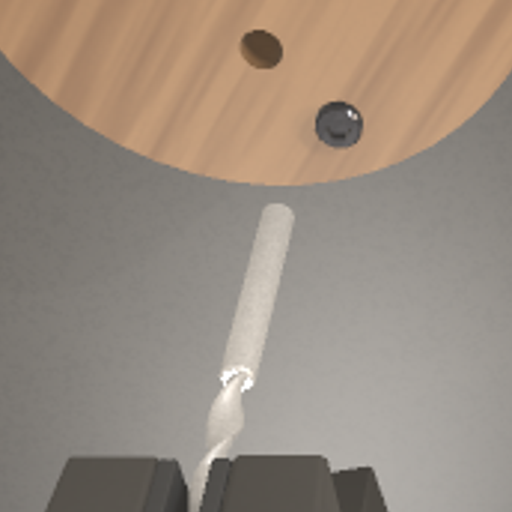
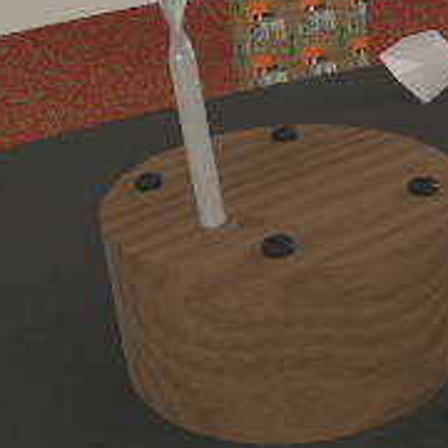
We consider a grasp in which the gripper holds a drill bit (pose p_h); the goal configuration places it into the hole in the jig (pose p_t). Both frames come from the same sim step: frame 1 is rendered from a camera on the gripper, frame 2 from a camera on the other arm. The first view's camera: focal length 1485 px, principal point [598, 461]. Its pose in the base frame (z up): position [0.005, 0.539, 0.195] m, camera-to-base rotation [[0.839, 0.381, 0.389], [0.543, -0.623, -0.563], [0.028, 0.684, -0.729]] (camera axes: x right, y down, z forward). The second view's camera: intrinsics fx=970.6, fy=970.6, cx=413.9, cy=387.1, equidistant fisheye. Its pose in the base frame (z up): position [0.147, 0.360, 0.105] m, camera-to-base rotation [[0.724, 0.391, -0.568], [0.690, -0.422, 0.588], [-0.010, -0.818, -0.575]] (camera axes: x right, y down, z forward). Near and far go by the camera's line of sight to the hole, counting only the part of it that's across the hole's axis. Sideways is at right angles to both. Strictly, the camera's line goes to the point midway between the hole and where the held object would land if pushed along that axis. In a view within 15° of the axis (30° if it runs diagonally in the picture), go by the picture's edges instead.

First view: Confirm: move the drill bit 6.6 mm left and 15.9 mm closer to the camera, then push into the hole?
Not yet. Tilt the drill bit's tail end 5° closer to the camera, pivoting on its leading end. Then make that move, and guide it straight in.
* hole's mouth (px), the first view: [261, 49]
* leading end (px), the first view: [278, 213]
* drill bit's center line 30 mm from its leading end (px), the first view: [234, 390]
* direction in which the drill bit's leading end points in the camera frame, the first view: [0.02, -0.74, 0.67]
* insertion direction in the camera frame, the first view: [-0.03, -0.68, 0.73]
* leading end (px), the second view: [213, 223]
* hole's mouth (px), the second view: [251, 222]
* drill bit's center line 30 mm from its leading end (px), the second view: [178, 41]
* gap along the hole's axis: 8.1 mm
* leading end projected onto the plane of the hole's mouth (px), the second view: [219, 269]
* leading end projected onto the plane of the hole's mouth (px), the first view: [287, 177]
